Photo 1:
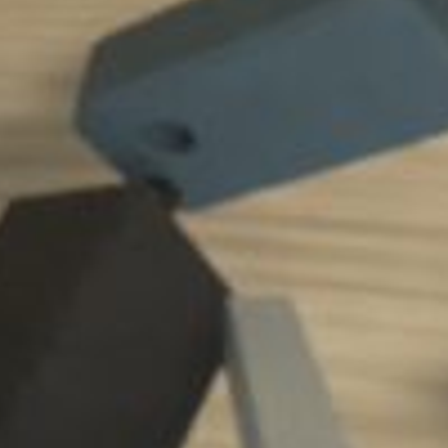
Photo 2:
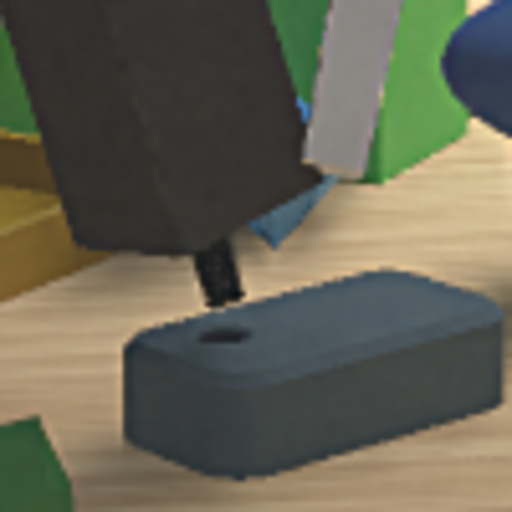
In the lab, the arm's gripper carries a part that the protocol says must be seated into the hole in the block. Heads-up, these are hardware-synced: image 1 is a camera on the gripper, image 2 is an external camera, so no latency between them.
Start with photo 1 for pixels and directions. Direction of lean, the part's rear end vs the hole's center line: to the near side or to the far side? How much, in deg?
2° to the far side

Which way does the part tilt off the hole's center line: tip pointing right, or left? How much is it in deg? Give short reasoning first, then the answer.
Tip at (164, 187)
30 mm back along its center line: (69, 356)
If it were straight, that would be at (131, 373)
The difference has a component of 63.4 px left
At about 7.84 px/mm, that's 63.4 / 7.84 = 8.1 mm
Its rear end leans asin(8.1 / 30) = 16° that way, so its tip points right
=> 16° right

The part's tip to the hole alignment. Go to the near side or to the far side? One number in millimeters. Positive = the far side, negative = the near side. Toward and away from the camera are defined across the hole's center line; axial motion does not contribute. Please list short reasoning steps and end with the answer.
Photo 1: tip at (164, 187), hole at (166, 140)
Photo 2: tip at (225, 300), hole at (222, 334)
Let g be the gap along the axis, d the offset away from photo 1's camera, and s the offset to the right in photo 1
s ≈ 0.8 mm
In photo 1 it looks 6.6 mm out along the axis: 0.77 g + 0.63 d = 6.6
In photo 2 it looks 4.6 mm out along the axis: 0.95 g - 0.3 d - 0.02 s = 4.6
Solving: g = 5.9 mm, d = 3.3 mm
=> -3.3
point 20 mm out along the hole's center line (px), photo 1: (145, 255)
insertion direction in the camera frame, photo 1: [0.20, -0.78, 0.59]
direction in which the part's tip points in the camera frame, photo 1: [0.46, -0.72, 0.52]
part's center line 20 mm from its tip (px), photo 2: (183, 166)
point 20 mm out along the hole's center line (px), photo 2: (219, 194)
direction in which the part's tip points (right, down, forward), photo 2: [0.30, 0.95, 0.13]
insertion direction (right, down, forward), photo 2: [0.03, 0.99, 0.13]
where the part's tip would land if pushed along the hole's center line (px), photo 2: (226, 341)
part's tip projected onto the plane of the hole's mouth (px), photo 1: (170, 155)

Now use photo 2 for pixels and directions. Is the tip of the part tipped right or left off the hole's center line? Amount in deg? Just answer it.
16° right

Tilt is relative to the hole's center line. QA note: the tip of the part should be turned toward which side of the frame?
Left
